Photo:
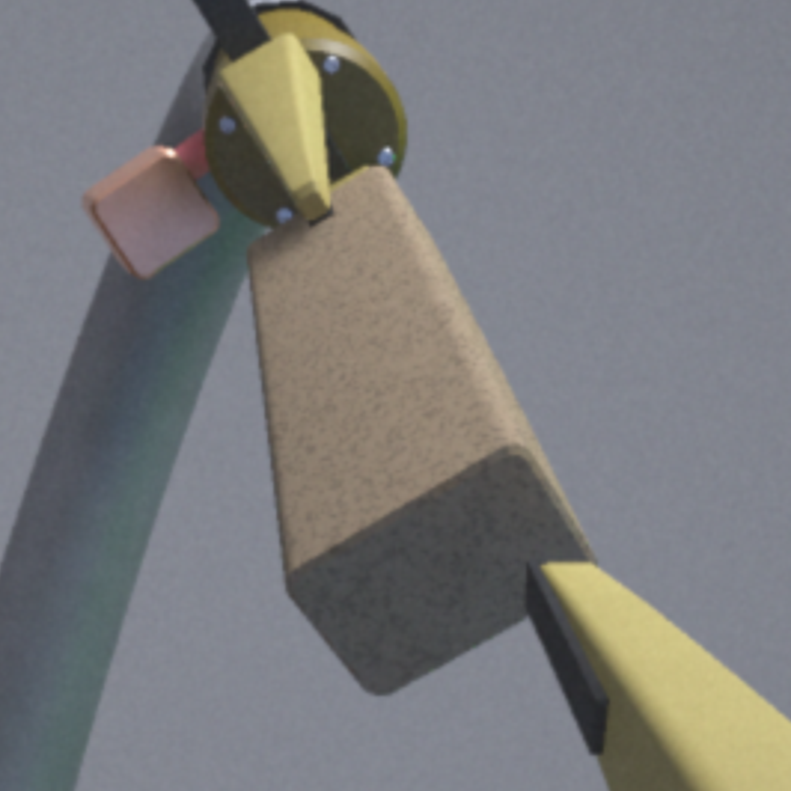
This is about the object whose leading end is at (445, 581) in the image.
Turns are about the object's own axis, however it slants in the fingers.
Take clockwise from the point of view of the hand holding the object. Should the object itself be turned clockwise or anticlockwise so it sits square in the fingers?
Anticlockwise
